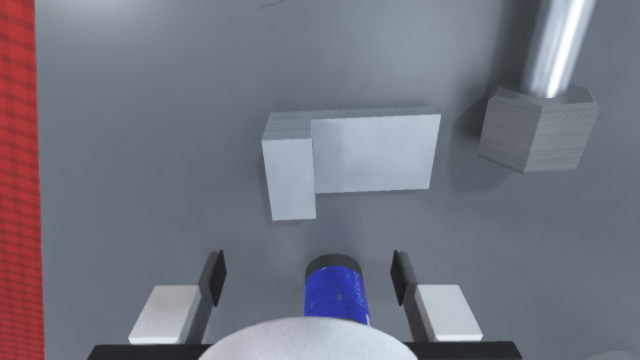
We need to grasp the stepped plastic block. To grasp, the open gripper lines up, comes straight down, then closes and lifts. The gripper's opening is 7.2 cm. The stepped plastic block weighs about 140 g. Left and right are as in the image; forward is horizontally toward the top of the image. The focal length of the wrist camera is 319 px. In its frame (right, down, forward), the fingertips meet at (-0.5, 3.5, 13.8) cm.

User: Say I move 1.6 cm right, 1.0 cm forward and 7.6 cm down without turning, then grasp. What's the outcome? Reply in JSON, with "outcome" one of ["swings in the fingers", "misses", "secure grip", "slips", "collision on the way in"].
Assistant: {"outcome": "collision on the way in"}
